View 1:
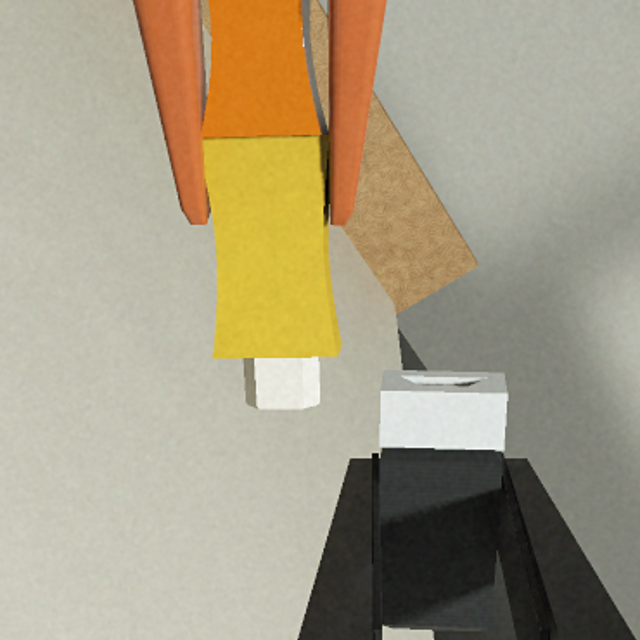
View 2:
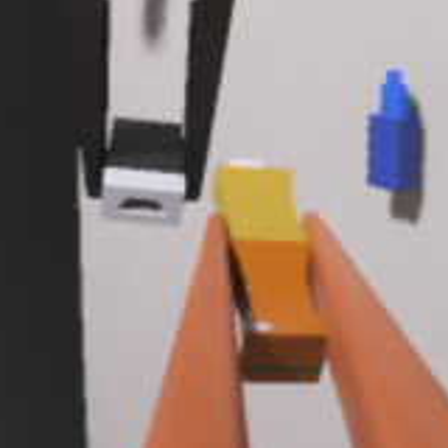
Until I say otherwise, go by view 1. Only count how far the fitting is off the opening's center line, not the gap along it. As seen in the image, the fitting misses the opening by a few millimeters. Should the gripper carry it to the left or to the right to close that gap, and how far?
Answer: To the right, 17.7 mm
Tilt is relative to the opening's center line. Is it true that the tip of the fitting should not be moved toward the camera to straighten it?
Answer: Yes
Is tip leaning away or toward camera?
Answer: toward
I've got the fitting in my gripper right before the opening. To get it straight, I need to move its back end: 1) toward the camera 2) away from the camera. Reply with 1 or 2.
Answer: 1
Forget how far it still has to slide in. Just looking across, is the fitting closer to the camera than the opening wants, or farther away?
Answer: closer
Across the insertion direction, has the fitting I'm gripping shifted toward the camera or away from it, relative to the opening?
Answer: It has shifted toward the camera.
